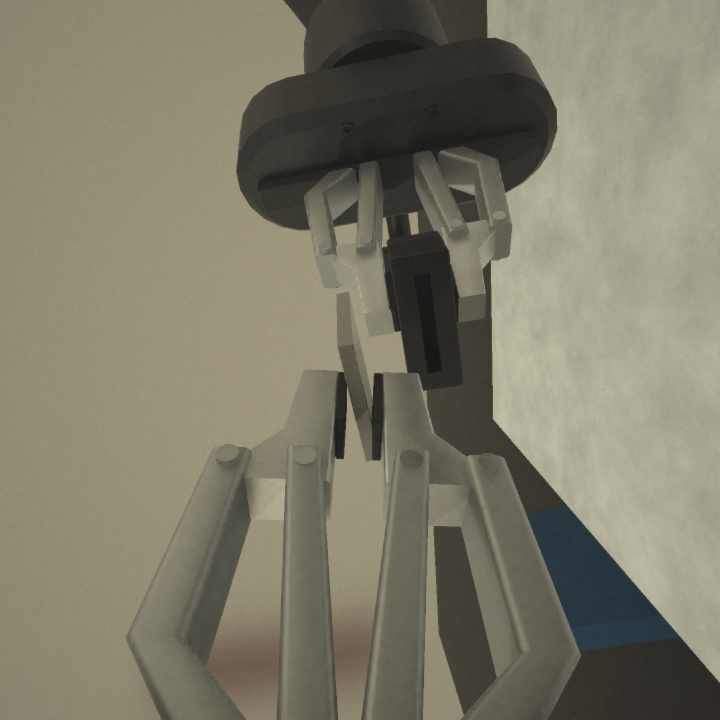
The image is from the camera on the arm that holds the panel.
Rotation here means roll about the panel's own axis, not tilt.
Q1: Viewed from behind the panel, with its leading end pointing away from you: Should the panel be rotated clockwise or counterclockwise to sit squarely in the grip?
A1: clockwise
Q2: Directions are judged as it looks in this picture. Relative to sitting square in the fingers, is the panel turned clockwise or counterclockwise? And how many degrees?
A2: counterclockwise, 13°
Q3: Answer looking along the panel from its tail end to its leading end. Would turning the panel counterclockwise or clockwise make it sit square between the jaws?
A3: clockwise
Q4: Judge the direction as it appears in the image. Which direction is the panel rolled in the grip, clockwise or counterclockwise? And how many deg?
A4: counterclockwise, 13°
